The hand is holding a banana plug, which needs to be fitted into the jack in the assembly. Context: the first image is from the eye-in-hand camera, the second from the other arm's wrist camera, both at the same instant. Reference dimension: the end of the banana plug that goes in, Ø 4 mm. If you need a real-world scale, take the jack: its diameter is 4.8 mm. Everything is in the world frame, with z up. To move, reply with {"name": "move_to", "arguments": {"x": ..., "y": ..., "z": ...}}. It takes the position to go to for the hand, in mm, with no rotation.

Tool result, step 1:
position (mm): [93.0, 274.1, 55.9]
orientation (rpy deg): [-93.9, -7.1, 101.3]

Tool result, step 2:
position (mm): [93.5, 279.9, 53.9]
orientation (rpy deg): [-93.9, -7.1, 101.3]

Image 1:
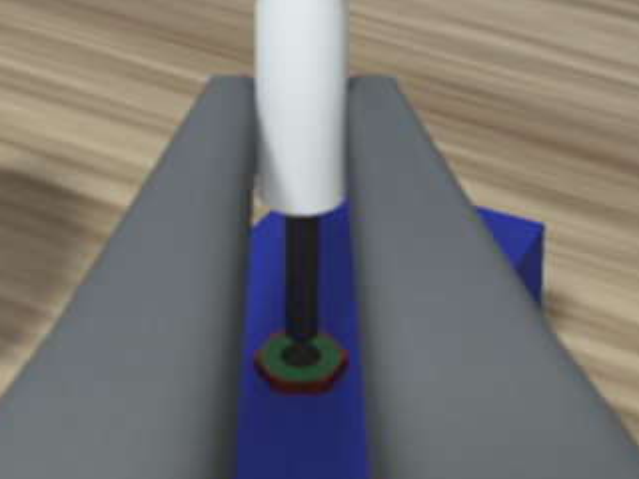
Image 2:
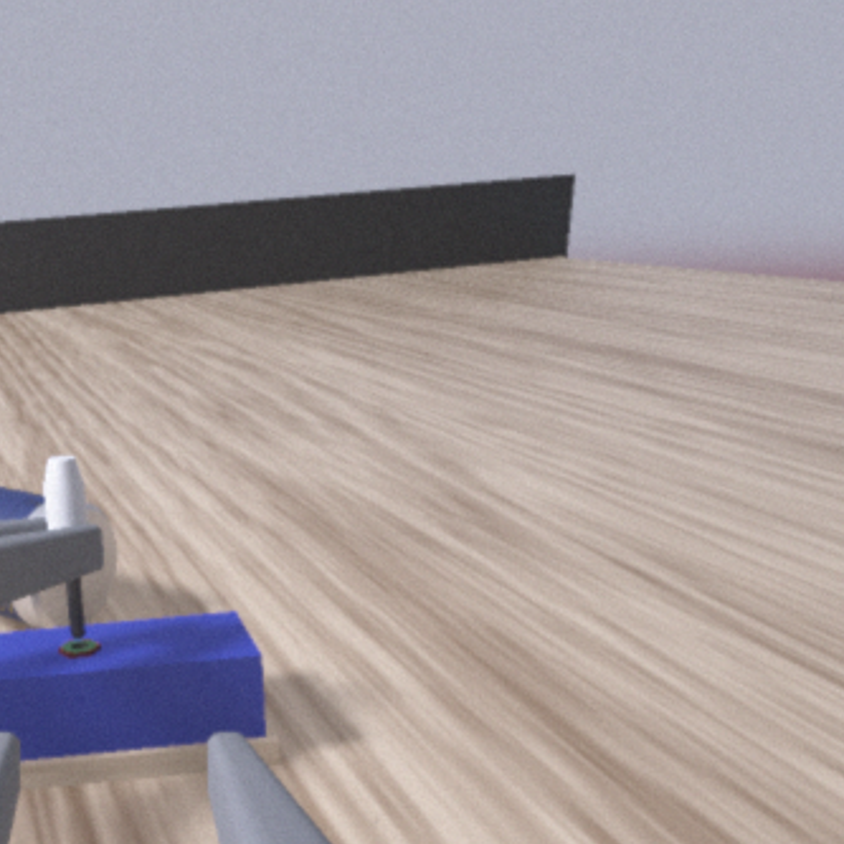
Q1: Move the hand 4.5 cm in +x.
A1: {"name": "move_to", "arguments": {"x": 138.5, "y": 279.9, "z": 53.9}}
